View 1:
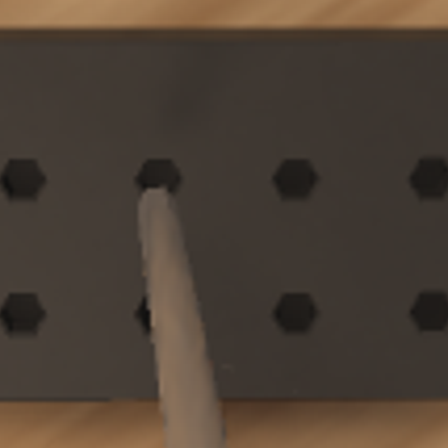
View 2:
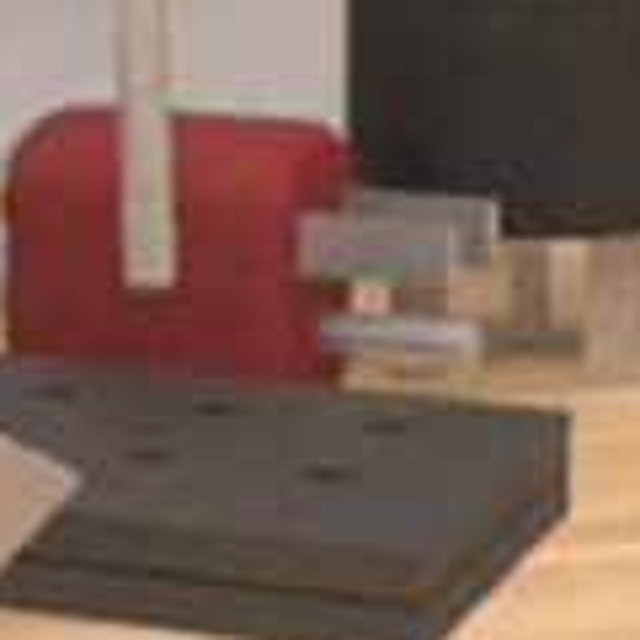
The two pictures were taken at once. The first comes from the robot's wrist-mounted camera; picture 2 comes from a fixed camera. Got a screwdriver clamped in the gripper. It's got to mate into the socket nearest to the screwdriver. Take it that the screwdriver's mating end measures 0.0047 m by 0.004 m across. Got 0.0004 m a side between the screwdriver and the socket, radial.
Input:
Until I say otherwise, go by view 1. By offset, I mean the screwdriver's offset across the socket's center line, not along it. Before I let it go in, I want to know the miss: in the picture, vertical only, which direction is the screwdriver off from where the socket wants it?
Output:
Up
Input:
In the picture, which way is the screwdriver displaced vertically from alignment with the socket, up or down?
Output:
Up
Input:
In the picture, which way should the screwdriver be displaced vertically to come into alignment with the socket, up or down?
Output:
Down
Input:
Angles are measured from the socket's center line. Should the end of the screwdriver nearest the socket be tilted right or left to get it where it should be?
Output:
right
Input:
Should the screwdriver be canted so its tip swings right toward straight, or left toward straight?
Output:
Right
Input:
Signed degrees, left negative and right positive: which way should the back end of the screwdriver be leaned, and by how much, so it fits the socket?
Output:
-1.5°
